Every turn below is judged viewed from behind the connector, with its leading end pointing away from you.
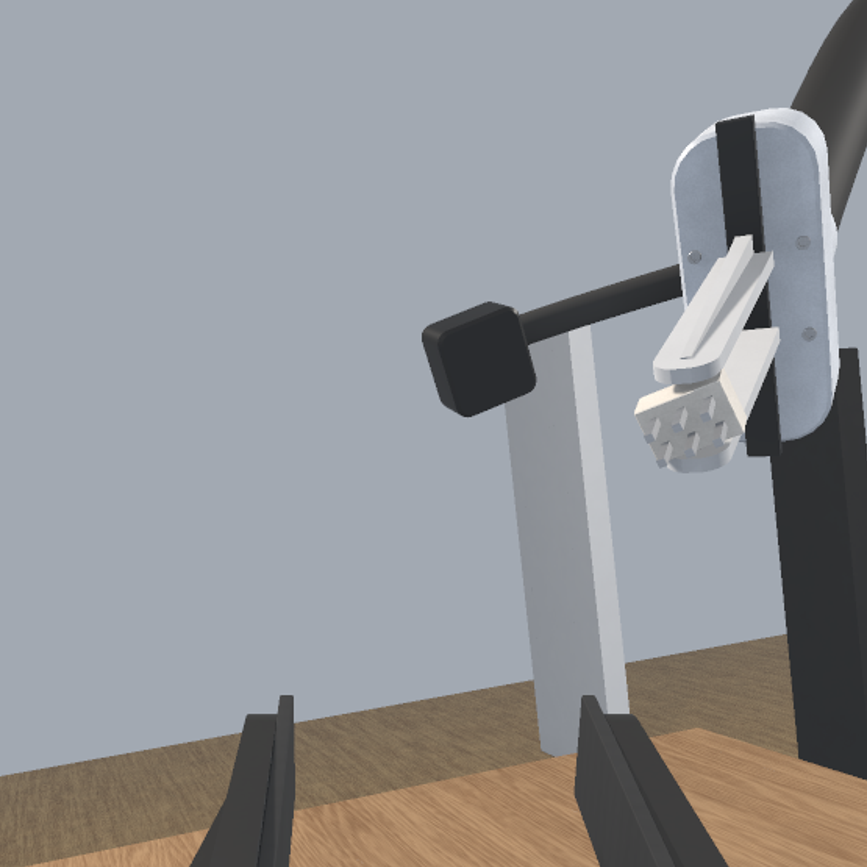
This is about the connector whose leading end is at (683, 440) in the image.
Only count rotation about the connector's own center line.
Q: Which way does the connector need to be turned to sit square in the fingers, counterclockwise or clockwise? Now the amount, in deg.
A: 17 degrees counterclockwise
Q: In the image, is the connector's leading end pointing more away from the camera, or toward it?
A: toward
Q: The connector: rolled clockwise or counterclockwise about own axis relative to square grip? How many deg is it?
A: 17 degrees clockwise
